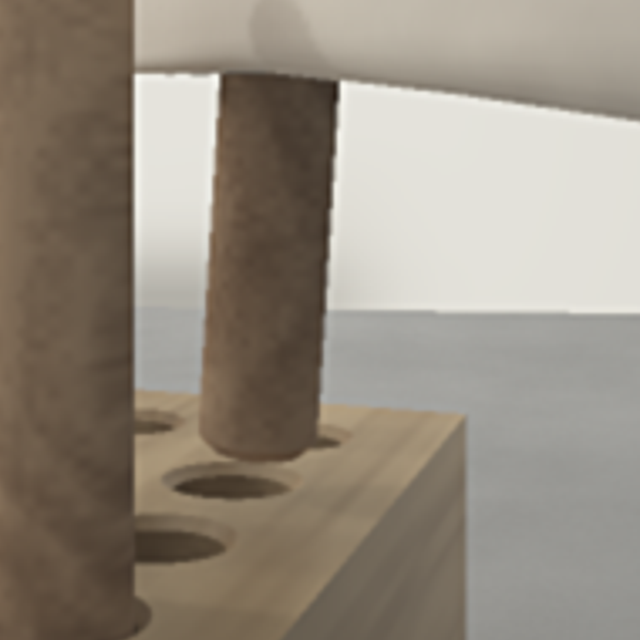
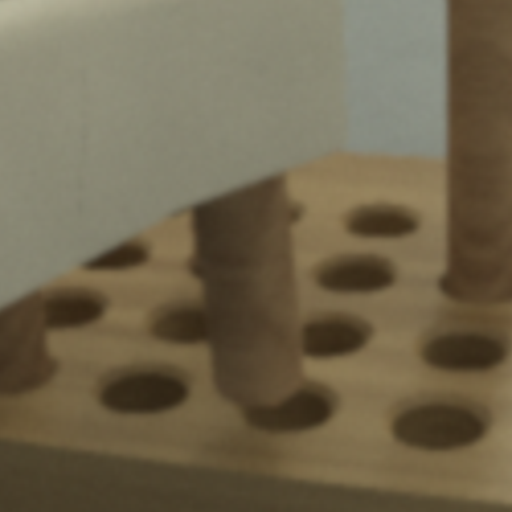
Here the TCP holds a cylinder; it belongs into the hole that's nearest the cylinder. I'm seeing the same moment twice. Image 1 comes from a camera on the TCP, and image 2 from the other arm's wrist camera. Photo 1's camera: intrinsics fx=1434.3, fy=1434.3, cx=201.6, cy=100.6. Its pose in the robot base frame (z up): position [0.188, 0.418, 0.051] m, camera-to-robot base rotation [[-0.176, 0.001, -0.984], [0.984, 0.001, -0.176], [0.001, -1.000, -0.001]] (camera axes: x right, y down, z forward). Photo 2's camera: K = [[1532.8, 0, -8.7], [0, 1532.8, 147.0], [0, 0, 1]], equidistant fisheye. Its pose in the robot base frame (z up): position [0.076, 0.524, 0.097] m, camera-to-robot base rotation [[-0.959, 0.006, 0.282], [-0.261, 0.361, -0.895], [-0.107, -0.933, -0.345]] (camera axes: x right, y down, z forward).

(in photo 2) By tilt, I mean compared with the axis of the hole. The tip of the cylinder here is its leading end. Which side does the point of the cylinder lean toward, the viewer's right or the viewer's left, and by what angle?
The viewer's right, 3°
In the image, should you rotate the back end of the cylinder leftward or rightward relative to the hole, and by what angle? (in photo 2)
Rightward, 3°
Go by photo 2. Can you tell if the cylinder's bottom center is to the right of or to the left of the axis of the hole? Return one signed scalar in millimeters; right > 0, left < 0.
-2.4
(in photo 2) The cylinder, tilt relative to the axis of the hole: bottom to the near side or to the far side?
Far side
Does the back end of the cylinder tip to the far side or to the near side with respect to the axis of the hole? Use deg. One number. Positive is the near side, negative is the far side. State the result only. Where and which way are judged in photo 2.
3
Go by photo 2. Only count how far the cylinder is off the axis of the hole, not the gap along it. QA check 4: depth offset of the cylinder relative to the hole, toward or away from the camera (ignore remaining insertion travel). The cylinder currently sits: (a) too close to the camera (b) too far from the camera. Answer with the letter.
a
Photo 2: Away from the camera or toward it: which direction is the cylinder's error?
Toward the camera.
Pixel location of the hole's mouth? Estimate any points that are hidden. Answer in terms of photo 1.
(232, 479)
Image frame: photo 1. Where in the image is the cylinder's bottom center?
(257, 449)
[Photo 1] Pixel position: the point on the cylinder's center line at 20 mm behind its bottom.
(274, 158)
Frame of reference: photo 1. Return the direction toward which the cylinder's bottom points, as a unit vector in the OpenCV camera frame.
[-0.06, 1.00, 0.06]
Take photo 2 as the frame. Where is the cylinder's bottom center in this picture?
(260, 389)
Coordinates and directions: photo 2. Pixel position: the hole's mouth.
(287, 404)
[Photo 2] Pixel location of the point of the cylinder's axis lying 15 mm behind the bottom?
(244, 243)
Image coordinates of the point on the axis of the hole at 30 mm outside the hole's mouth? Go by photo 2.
(276, 95)
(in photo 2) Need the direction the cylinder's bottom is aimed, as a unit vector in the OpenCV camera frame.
[0.17, 0.91, 0.39]
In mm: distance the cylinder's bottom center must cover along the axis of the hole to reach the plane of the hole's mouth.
2.7 mm
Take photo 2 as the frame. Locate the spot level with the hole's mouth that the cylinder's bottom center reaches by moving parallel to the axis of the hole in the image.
(260, 415)
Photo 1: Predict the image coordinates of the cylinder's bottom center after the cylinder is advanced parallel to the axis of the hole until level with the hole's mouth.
(256, 489)
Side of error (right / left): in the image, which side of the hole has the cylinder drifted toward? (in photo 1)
Right
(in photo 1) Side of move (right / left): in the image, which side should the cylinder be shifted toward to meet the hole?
Left
